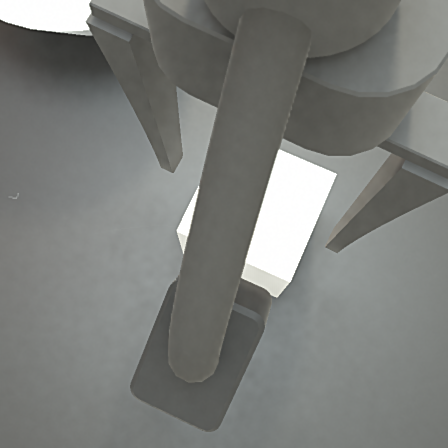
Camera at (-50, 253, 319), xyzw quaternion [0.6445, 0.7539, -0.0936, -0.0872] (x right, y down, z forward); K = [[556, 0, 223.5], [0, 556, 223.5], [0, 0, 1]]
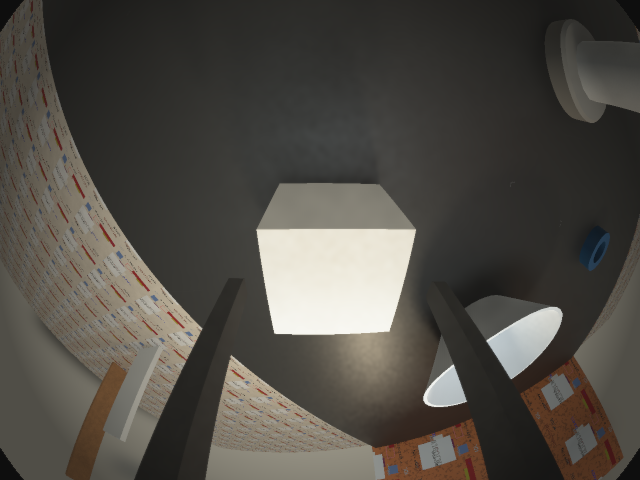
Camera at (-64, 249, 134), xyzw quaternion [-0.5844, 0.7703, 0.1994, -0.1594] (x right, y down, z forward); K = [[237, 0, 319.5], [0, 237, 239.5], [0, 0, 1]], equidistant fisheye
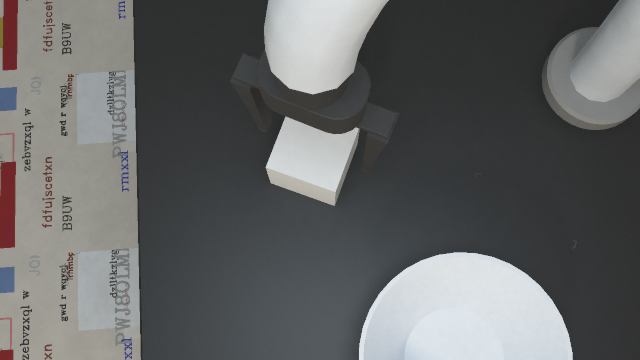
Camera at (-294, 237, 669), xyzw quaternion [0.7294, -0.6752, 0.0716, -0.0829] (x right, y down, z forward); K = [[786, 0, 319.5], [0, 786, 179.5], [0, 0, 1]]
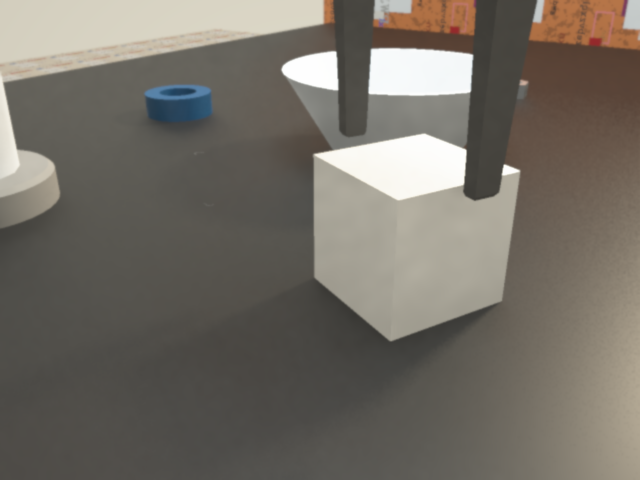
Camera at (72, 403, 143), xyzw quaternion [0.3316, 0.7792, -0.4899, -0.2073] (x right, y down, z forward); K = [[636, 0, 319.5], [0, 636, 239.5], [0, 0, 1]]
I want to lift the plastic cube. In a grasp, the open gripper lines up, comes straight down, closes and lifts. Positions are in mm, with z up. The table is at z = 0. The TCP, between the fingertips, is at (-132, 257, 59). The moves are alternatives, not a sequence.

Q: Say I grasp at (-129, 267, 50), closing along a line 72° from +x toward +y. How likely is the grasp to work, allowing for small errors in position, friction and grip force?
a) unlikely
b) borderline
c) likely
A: c

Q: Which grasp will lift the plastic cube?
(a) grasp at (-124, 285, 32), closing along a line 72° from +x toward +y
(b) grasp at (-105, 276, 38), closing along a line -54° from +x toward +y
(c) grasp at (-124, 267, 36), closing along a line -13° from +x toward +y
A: (c)

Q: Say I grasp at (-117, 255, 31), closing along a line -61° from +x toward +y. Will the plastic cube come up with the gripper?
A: No

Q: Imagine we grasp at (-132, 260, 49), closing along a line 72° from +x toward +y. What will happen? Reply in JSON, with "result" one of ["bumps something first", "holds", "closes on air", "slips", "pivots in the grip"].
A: {"result": "holds"}

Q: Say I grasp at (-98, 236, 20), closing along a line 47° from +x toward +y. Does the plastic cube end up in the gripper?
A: No

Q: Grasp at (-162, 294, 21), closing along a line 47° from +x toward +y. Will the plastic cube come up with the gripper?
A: No

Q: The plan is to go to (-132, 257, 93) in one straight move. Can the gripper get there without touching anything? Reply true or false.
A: true

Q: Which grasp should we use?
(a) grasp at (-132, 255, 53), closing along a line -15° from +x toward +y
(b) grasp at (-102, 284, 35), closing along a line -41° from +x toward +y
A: (a)

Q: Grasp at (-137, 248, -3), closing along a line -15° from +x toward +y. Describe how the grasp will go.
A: A finger hits the table on the way in.

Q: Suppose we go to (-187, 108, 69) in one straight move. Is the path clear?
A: Yes.
